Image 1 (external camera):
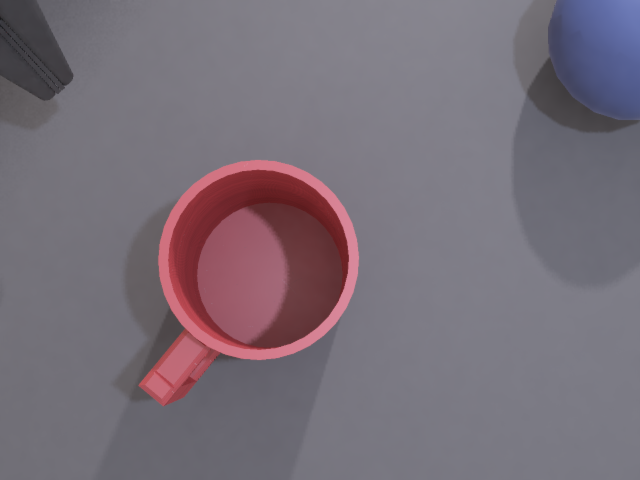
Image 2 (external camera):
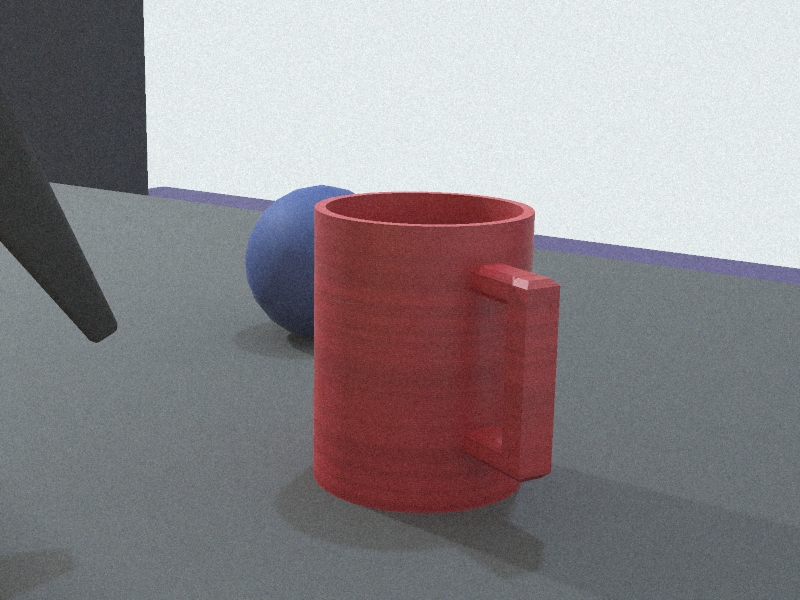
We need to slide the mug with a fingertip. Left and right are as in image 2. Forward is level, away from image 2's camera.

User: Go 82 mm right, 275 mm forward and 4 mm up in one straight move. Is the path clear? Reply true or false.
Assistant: false
